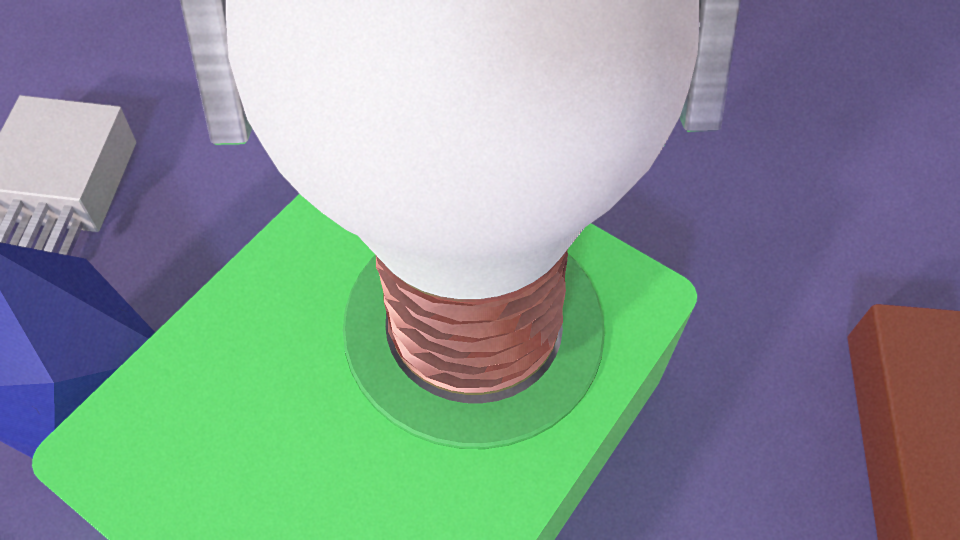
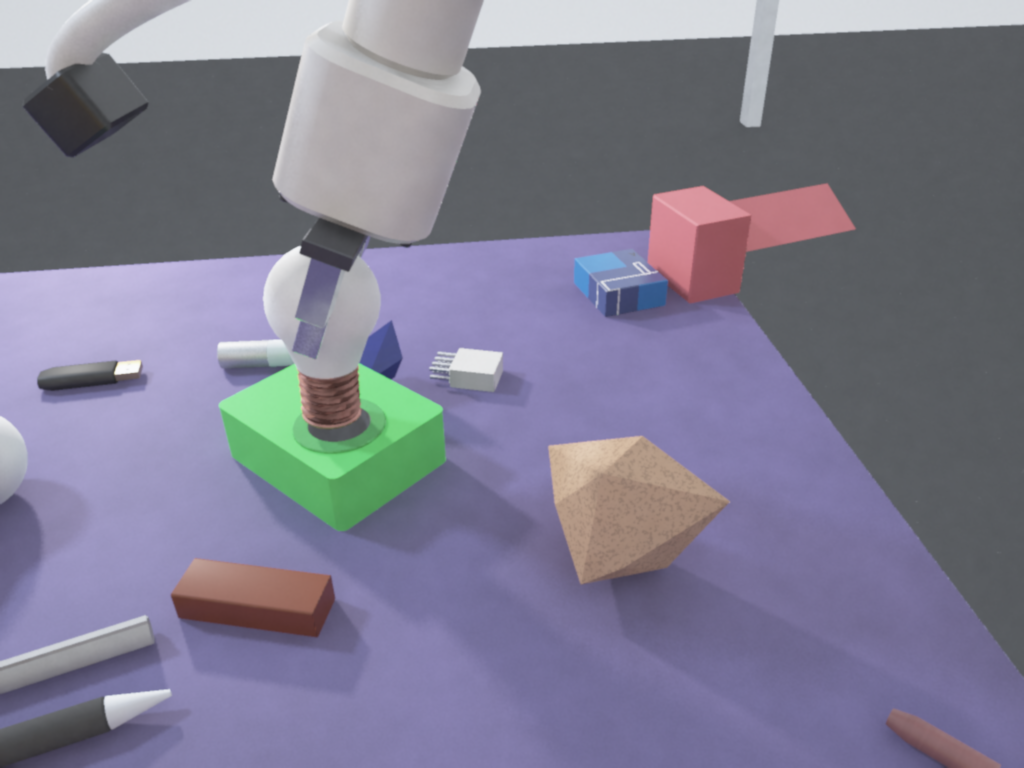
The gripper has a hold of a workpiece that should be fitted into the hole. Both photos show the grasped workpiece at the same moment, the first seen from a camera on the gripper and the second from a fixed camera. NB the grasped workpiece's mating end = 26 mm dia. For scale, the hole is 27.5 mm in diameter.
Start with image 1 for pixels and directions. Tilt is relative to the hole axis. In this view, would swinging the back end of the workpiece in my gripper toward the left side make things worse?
Yes

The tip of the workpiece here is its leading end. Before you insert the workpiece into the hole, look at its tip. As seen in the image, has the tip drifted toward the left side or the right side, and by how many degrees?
The right side, 3 degrees

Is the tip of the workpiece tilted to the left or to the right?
The tip is tilted to the right.

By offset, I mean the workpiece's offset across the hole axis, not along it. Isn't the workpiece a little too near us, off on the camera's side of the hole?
Yes

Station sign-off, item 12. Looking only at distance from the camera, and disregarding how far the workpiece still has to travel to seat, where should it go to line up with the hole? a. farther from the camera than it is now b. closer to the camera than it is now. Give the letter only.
a

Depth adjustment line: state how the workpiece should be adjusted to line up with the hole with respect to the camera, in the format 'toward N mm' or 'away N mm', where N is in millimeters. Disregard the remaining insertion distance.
away 3 mm

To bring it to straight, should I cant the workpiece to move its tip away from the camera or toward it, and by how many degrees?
Tip away from the camera, 3°

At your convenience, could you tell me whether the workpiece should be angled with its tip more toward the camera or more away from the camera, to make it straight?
Away
